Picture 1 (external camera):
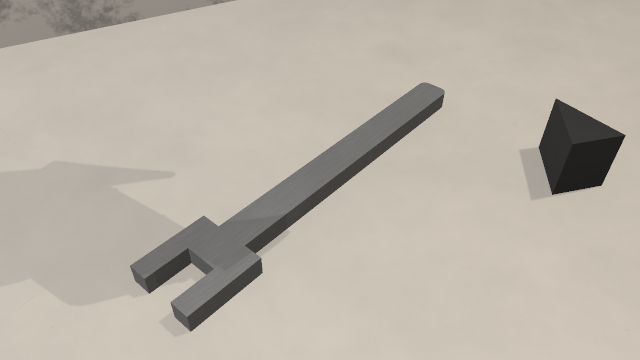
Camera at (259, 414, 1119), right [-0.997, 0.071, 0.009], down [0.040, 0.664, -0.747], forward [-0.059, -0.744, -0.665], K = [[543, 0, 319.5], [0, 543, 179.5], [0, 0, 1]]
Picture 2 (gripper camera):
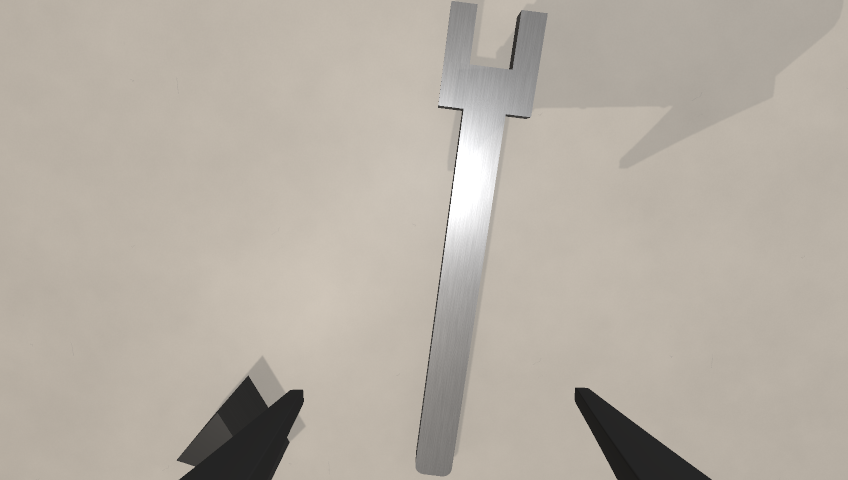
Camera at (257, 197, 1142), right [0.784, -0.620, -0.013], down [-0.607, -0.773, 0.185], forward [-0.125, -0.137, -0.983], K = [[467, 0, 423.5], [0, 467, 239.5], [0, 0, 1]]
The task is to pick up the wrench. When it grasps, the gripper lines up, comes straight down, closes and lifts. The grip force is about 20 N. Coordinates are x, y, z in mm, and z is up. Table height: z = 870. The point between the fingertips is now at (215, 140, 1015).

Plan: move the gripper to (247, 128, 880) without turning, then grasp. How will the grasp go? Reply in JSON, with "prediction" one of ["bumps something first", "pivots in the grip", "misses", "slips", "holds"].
{"prediction": "holds"}
